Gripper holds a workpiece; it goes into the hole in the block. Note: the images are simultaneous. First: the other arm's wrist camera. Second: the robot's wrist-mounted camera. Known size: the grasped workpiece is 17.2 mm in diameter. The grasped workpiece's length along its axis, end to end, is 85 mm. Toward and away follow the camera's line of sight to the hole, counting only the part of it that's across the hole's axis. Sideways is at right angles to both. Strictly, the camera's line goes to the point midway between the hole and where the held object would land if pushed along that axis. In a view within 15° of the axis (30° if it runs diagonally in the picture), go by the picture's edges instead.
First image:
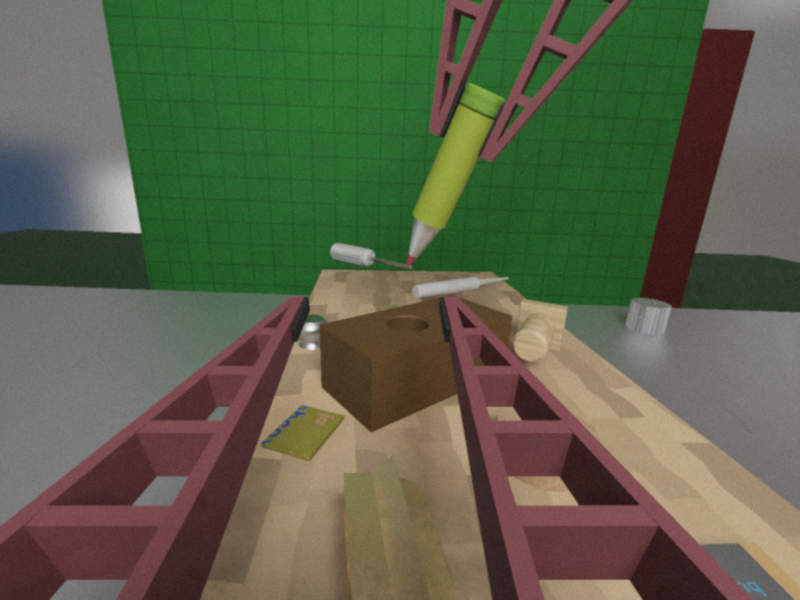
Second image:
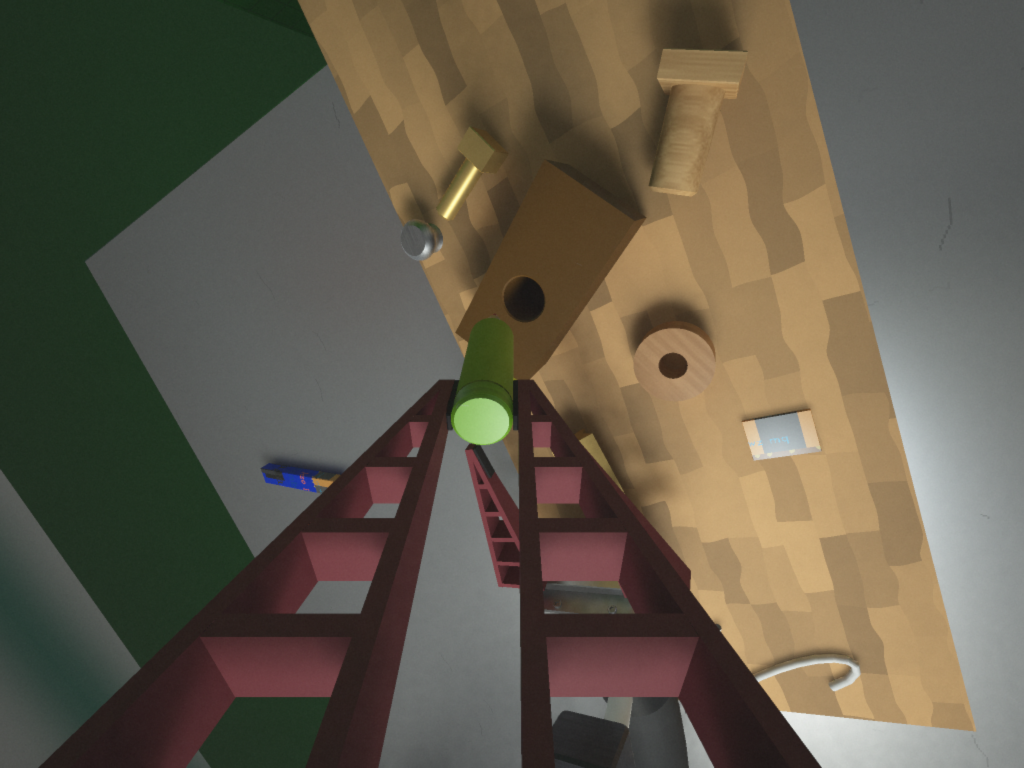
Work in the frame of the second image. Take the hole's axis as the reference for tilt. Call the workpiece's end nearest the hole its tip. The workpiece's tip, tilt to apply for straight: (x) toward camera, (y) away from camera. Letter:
x
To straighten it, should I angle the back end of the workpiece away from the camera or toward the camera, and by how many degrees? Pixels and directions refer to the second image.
Away from the camera, 18 degrees
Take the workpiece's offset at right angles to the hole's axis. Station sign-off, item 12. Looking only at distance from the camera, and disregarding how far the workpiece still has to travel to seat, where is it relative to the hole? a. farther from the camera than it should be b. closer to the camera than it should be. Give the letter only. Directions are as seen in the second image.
a
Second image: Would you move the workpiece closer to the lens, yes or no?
Yes
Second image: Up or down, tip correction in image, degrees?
Down 16°
